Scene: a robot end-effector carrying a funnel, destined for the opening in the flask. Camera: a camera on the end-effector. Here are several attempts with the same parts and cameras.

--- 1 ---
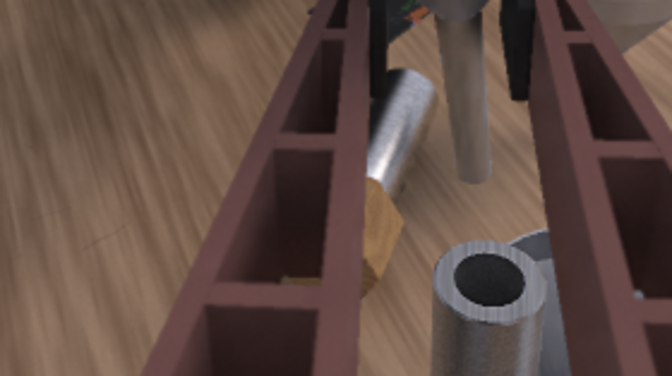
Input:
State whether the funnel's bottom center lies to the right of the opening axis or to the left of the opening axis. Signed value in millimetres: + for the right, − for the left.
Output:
-3.1

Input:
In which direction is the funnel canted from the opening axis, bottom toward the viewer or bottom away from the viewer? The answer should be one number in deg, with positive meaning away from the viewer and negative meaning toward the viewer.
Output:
3

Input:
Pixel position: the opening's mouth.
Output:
(489, 279)

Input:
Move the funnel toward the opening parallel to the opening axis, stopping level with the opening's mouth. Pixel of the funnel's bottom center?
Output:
(469, 279)

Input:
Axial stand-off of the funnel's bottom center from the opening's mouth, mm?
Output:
22.6 mm

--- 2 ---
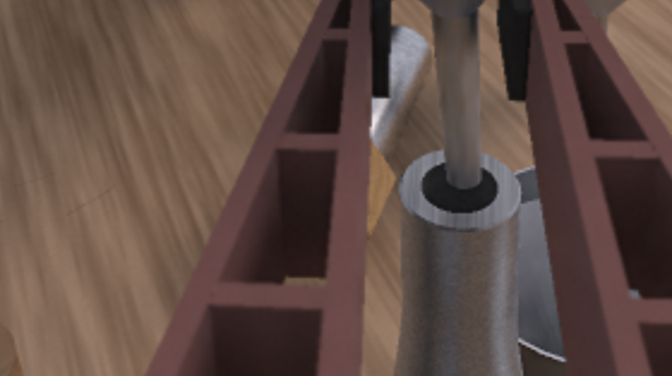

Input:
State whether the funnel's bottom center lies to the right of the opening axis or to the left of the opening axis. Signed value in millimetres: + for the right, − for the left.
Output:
0.7

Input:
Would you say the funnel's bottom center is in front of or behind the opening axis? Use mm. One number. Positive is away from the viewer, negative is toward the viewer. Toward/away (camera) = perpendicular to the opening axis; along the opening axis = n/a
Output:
1.8

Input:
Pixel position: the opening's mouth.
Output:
(459, 186)

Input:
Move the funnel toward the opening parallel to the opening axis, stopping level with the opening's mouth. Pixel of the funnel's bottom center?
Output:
(464, 178)

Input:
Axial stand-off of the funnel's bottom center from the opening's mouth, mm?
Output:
0.3 mm

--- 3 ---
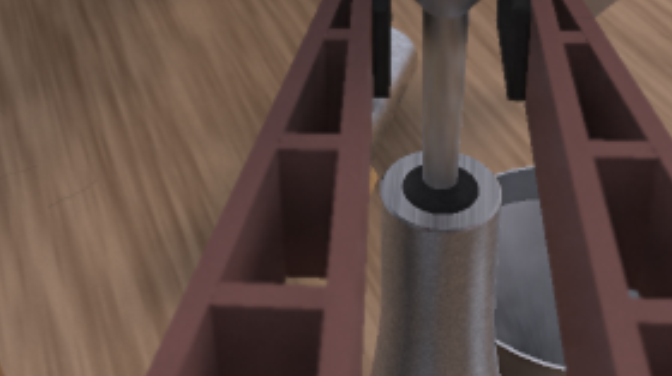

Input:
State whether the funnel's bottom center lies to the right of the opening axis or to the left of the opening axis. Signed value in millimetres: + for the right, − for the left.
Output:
-0.1

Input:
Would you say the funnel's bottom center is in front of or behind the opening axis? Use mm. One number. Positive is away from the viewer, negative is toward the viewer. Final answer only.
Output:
1.6

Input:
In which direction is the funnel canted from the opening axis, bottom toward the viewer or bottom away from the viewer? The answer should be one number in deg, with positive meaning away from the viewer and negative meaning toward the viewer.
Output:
0

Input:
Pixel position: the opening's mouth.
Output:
(440, 187)

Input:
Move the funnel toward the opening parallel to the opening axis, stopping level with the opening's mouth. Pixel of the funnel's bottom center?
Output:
(440, 180)

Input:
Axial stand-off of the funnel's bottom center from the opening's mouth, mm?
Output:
0.6 mm

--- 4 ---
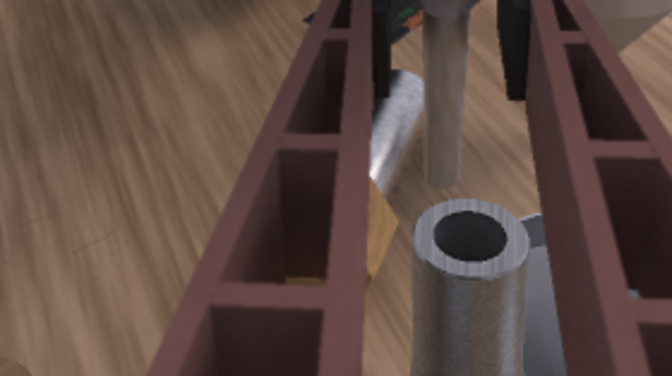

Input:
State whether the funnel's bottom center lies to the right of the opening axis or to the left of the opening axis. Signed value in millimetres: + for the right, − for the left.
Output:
-4.4

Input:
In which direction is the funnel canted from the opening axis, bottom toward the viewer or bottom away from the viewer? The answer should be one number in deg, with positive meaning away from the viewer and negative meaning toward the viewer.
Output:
2

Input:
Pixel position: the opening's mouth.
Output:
(469, 235)

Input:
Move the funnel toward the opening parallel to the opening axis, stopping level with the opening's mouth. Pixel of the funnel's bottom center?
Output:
(441, 235)

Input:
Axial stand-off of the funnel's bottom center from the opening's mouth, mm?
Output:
11.6 mm

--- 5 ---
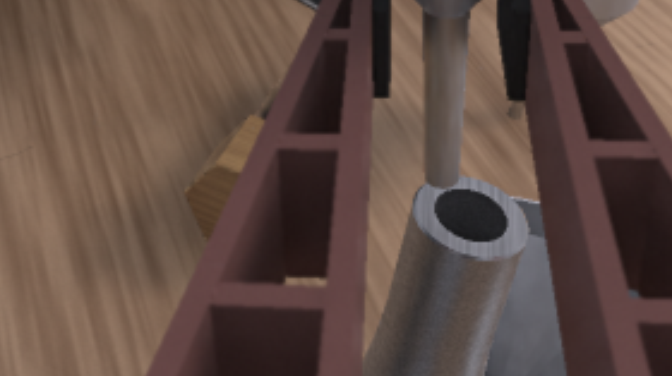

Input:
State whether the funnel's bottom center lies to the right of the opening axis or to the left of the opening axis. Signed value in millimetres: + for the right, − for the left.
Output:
-5.8

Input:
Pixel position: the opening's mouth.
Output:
(470, 214)

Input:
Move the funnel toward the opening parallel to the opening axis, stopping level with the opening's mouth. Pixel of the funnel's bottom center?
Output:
(433, 208)

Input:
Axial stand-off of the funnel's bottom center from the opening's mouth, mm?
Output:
6.4 mm
